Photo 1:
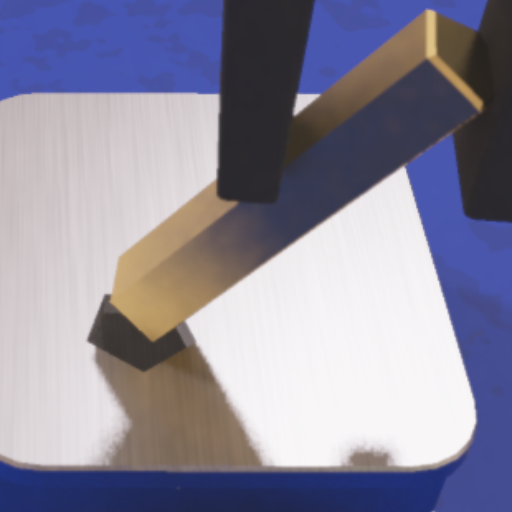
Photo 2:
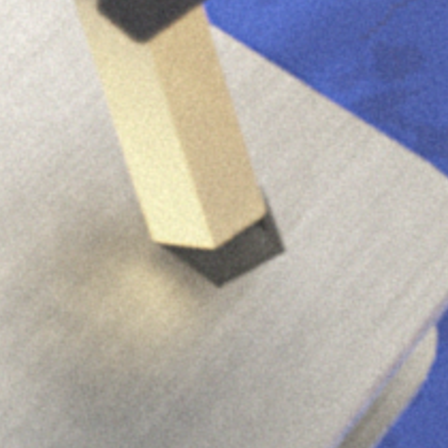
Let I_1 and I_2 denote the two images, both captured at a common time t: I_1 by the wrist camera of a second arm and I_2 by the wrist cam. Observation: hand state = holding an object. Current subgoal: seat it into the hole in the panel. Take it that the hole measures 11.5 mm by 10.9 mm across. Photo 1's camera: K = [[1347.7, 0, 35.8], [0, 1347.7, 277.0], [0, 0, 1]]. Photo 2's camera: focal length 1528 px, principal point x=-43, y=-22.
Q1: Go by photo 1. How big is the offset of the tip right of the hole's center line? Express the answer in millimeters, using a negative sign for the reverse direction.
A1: 0.1

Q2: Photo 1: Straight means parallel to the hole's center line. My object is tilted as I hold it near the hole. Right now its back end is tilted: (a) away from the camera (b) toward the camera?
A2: b

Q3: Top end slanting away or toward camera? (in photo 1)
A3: toward
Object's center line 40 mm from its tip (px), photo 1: x=433, y=83
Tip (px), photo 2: x=209, y=220

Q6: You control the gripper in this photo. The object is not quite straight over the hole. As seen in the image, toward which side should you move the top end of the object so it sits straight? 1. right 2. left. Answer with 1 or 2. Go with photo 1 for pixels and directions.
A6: 2

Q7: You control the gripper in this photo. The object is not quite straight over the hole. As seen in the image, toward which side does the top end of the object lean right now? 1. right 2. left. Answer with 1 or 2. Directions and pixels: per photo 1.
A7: 1
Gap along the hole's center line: 2.7 mm
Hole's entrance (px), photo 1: x=140, y=327
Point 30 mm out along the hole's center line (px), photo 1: x=162, y=101
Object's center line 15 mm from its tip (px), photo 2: x=160, y=68
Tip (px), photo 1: x=143, y=299

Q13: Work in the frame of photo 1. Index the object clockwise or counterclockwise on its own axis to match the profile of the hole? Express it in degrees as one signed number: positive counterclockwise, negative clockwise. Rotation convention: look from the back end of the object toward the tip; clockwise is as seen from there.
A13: -9

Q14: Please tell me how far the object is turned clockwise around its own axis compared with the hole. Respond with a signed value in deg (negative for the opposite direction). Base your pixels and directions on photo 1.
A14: -9
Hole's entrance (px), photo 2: x=220, y=227
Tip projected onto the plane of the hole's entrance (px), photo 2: x=207, y=236
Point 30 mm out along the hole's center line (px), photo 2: x=253, y=14

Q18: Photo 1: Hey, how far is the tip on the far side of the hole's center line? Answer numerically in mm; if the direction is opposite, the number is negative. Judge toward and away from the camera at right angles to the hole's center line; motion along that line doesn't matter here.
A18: 1.5

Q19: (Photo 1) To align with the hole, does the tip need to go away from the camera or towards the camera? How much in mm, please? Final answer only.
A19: Towards, 1.5 mm
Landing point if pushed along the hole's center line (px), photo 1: x=142, y=317

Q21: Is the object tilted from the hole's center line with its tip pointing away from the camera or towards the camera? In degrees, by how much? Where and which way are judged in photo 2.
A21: Towards, 26 deg

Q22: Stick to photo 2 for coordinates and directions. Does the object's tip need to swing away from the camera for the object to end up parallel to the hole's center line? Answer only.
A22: Yes
